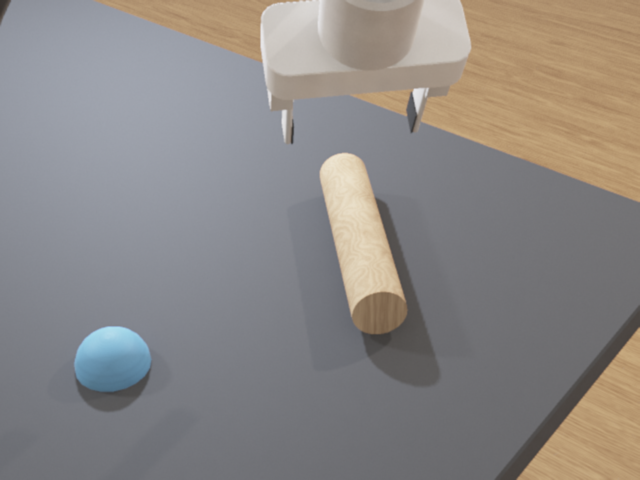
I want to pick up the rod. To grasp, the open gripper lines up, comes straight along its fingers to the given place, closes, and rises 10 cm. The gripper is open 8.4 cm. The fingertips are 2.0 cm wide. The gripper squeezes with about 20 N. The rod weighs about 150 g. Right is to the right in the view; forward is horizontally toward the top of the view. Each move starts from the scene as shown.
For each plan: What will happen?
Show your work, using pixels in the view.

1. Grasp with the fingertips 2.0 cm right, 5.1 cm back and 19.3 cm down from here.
Open fingertips: [324, 378] and [429, 365]
Their height above the table: -4.7 cm
Way in: a finger hits the table at [330, 369].
Answer: A finger hits the table on the way in.

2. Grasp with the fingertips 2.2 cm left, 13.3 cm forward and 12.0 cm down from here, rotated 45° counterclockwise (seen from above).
Open fingertips: [292, 189] and [348, 148]
Their height above the table: 2.6 cm
Way in: clear.
The fingers overlap it by 2.4 cm from their tips.
They meet a corner or a slope.
That's too steep for friction to hold.
Answer: It slips out as the fingers close.

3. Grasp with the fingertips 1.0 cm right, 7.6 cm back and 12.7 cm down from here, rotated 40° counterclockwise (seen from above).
Open fingertips: [329, 363] and [402, 303]
Their height above the table: 1.9 cm
Way in: a finger hits the rod at [399, 288].
Answer: A finger hits the rod on the way in.

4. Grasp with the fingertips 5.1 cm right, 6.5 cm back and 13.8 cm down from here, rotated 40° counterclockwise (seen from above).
Open fingertips: [386, 362] and [454, 304]
Their height above the table: 0.8 cm
Way in: clear.
Between the pads: nothing. They close 0.7 cm to the side of it.
Answer: The fingers miss it, and close on air.

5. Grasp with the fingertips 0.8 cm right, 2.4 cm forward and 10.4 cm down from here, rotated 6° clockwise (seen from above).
Open fingertips: [306, 226] and [412, 222]
Their height above the table: 4.2 cm
Way in: clear.
The fingers overlap it by 0.5 cm from their tips.
They meet a corner or a slope.
That's too steep for friction to hold.
Answer: It slips out of the fingers as they lift.

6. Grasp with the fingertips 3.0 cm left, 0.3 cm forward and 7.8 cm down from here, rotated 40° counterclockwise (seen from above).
Open fingertips: [272, 239] and [346, 190]
Their height above the table: 6.8 cm
Way in: clear.
Between the pads: nothing. They close 3.9 cm short of it.
Answer: The fingers miss it, and close on air.
